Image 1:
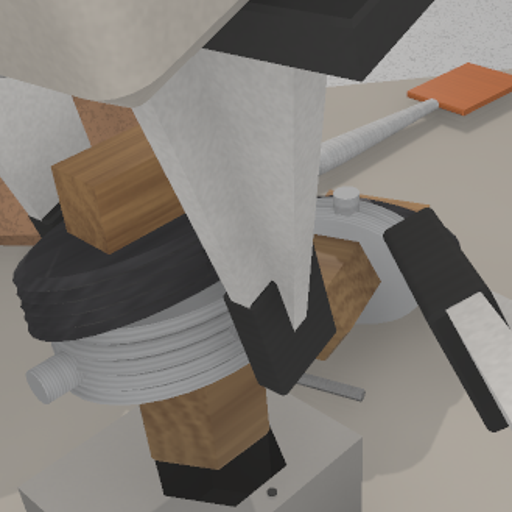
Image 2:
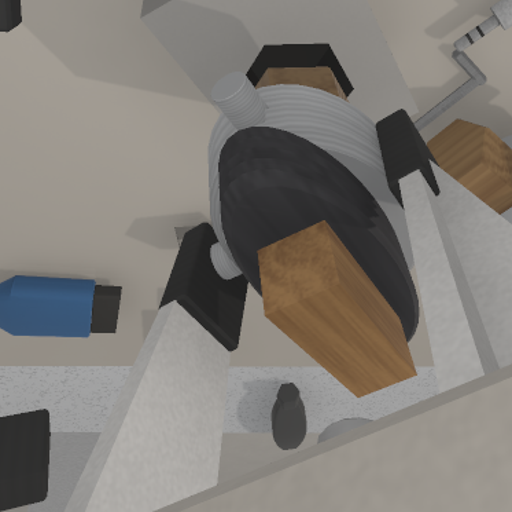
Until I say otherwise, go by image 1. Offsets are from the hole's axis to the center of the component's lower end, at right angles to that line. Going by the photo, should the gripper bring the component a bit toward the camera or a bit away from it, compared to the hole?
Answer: A bit away from the camera, 1.4 mm.
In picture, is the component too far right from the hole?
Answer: No
